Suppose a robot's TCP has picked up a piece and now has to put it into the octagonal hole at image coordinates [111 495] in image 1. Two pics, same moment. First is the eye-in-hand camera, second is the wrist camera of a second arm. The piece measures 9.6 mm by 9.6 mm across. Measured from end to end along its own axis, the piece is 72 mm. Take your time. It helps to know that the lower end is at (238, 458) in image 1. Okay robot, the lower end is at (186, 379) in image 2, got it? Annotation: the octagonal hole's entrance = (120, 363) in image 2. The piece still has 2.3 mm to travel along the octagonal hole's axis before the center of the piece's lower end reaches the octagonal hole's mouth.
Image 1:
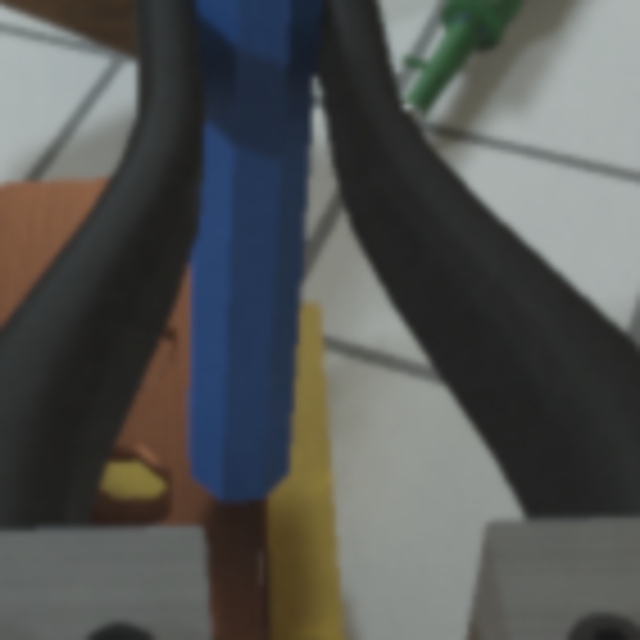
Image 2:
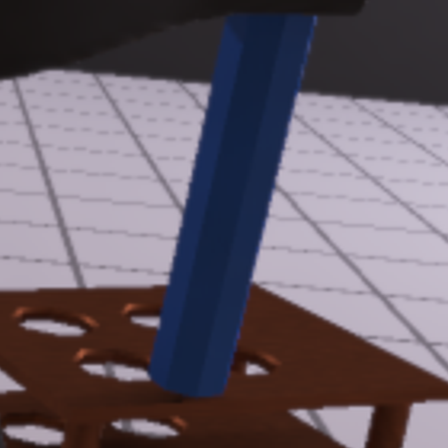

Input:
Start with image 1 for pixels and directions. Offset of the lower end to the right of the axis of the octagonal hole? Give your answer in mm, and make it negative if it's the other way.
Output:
12.8
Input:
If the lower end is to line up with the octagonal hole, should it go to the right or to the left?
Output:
left
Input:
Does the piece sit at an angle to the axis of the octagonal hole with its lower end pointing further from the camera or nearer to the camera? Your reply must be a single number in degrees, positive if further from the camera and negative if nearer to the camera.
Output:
1.4
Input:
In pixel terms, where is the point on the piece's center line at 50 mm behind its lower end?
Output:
(255, 66)
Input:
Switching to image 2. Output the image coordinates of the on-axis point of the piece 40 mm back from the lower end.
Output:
(258, 74)
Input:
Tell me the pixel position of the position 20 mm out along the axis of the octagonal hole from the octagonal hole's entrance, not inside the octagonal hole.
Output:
(143, 220)
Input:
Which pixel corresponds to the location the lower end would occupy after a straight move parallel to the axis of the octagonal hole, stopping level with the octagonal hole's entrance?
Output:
(183, 396)
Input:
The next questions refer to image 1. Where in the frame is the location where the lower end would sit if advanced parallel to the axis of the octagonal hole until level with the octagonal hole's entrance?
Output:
(240, 473)
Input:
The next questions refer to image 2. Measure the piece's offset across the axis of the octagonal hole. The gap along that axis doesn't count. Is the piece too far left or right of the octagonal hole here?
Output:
right
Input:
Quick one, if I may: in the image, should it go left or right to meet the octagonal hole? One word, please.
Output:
left
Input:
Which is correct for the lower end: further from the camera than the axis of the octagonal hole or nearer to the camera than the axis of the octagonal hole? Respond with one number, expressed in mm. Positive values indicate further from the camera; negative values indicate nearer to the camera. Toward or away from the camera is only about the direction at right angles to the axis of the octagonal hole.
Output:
-9.3
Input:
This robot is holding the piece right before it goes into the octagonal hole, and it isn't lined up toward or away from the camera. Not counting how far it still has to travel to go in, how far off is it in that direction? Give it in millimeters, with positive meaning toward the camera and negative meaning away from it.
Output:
+9.3 mm
